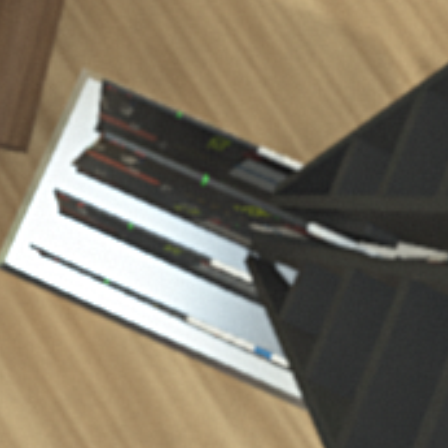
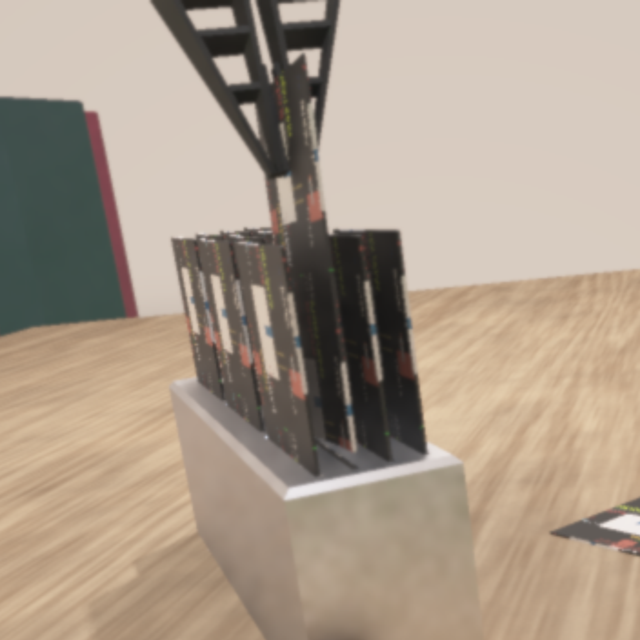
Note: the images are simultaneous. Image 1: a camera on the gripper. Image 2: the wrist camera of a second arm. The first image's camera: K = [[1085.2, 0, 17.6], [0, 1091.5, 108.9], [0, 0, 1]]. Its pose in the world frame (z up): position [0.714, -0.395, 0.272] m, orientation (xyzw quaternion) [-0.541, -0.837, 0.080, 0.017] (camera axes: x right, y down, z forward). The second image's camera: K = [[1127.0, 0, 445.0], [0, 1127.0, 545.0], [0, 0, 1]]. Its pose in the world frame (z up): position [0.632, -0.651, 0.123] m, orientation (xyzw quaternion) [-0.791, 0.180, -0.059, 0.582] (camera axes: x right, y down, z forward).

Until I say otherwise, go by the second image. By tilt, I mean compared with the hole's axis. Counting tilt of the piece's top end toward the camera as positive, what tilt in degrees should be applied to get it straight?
5°
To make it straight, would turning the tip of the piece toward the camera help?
No
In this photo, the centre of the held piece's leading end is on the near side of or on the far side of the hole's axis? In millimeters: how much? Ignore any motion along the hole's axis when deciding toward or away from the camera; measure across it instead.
near side, 1.7 mm
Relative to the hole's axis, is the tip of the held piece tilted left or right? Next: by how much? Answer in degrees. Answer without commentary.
left, 1°
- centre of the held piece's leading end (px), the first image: [199, 221]
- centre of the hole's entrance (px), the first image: [207, 226]
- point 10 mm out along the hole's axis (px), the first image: [213, 223]
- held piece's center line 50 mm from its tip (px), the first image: [255, 226]
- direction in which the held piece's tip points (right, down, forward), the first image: [0.00, 0.09, 1.00]
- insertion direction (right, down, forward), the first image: [0.06, 0.15, 0.99]
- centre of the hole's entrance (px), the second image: [325, 447]
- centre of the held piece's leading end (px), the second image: [325, 440]
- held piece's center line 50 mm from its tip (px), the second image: [298, 236]
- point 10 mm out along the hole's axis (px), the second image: [319, 409]
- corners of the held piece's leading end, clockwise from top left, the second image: [301, 431], [304, 431], [355, 451], [351, 452]
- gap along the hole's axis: 2.2 mm
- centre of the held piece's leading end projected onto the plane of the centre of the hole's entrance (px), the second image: [327, 449]
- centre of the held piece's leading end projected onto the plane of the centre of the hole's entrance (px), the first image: [198, 222]
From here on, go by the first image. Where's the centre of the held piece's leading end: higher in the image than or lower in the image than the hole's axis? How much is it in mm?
higher, 0.8 mm
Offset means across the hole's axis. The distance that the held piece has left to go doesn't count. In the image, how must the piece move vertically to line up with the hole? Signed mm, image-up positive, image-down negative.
-0.8 mm
